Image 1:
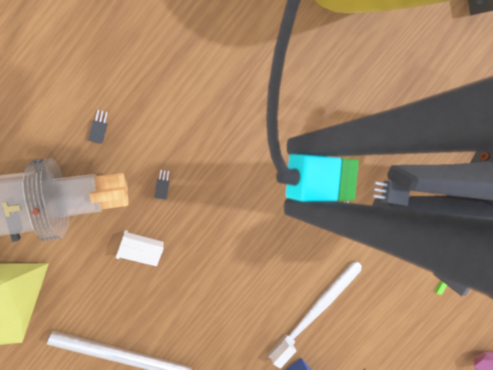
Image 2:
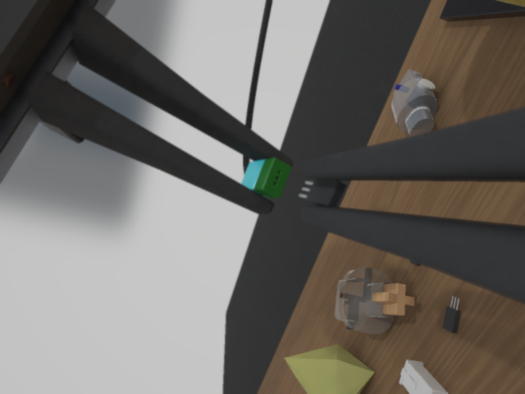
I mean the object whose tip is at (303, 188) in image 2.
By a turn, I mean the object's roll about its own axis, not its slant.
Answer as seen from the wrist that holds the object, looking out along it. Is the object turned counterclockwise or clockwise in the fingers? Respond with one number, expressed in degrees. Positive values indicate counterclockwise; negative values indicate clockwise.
-23.3
